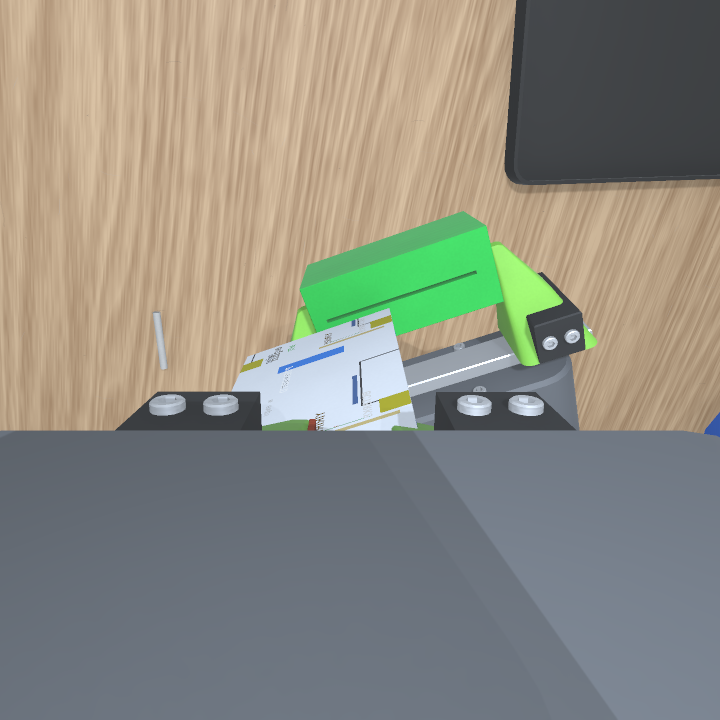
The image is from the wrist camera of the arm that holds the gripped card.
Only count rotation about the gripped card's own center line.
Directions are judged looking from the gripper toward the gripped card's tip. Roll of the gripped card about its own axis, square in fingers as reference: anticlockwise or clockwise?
Anticlockwise
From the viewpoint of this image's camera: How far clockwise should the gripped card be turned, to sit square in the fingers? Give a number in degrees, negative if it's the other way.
+20
